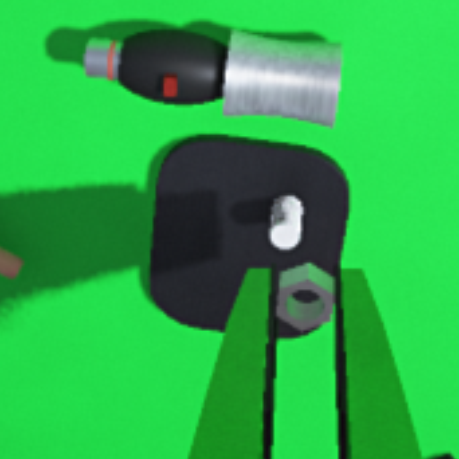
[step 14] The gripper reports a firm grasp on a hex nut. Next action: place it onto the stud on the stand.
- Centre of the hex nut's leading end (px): [306, 287]
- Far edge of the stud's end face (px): [283, 249]
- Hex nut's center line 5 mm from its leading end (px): [305, 305]
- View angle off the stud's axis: 33°
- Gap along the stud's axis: 19.2 mm
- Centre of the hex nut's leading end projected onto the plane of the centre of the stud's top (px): [309, 228]

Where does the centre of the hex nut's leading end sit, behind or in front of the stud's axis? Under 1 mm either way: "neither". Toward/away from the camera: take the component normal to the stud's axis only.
In front

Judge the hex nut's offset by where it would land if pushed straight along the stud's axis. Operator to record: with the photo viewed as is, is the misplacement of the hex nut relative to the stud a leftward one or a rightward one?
Rightward

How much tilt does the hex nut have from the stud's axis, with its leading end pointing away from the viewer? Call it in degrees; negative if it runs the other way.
0
